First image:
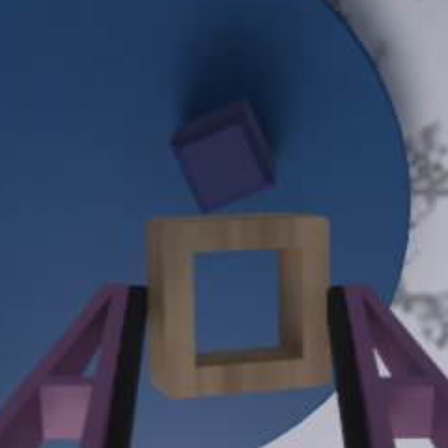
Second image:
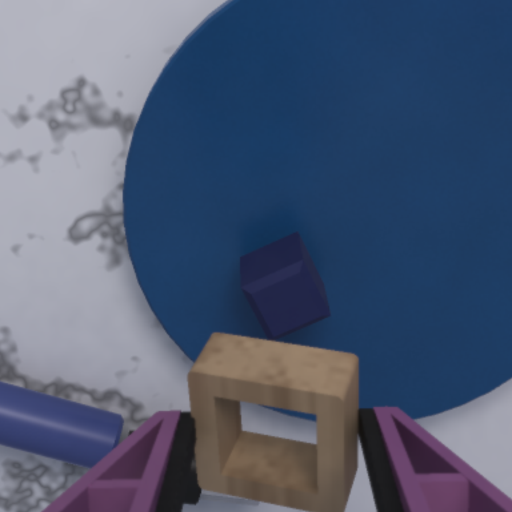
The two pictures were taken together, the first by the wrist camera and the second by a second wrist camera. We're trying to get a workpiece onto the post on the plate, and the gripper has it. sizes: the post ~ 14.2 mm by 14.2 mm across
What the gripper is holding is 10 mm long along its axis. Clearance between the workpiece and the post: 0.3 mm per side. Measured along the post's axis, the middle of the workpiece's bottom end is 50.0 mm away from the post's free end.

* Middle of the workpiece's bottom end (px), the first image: [226, 296]
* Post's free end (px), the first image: [222, 165]
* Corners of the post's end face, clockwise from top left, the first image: [180, 148], [238, 123], [264, 181], [206, 206]
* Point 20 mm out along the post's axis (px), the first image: [216, 189]
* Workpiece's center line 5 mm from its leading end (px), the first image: [238, 301]
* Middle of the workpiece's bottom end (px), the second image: [285, 401]
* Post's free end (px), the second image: [286, 305]
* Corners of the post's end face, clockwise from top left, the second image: [251, 294], [299, 272], [321, 316], [273, 337]
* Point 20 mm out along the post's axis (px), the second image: [292, 352]
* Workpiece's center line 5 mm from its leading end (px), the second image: [276, 423]
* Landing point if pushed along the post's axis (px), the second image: [272, 268]
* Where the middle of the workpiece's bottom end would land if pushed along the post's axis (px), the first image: [238, 212]
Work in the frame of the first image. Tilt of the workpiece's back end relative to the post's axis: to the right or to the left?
Right
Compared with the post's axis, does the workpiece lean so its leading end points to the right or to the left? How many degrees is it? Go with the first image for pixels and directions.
Left, 20°
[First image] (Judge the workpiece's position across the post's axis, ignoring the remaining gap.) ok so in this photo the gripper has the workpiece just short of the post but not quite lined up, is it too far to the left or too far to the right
too far to the right
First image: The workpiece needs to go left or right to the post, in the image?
Left
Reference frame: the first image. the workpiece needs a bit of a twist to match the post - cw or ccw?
ccw
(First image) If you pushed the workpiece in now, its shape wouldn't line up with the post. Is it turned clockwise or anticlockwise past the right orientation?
It's turned clockwise past it.
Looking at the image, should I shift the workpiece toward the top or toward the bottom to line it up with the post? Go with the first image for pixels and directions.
Shift it toward the top of the image.
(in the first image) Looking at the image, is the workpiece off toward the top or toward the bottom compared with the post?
It's off toward the bottom of the image.
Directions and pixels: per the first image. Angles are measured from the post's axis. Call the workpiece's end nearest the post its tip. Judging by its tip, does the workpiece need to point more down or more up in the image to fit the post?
up
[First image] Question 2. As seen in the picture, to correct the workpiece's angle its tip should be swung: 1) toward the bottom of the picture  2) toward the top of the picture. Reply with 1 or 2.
2
